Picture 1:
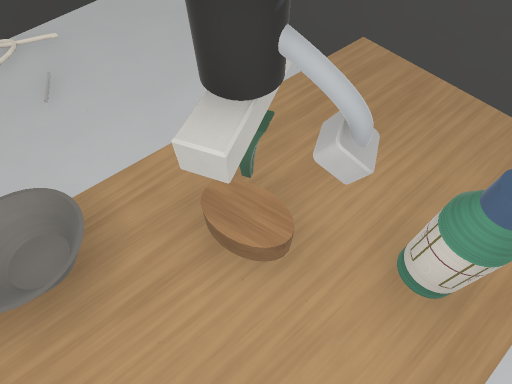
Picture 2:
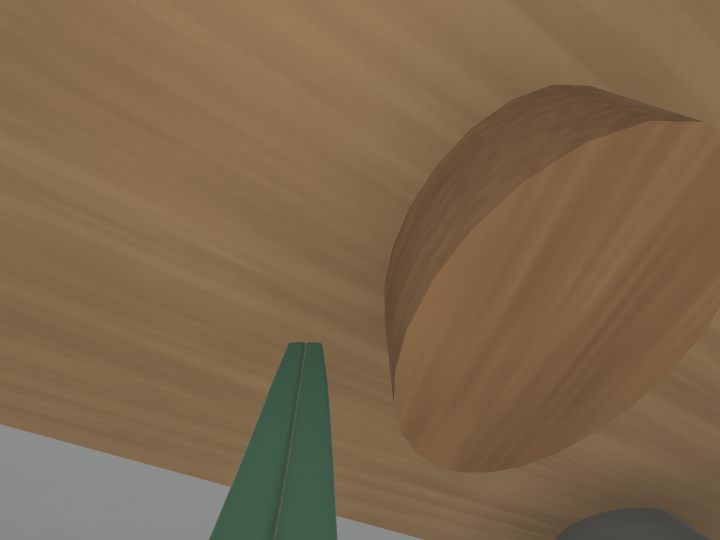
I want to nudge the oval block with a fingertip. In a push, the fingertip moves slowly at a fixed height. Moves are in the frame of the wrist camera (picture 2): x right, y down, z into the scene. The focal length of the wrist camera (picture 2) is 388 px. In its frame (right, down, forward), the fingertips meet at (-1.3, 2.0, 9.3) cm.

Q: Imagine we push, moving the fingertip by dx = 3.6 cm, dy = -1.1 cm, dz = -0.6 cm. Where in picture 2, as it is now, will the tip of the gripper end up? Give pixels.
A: (464, 312)

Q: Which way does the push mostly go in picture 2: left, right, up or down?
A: right

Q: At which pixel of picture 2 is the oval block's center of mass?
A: (517, 303)

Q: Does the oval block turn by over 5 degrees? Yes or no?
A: No

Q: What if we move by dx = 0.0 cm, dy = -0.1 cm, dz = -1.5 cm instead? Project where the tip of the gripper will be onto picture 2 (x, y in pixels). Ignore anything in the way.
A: (296, 363)
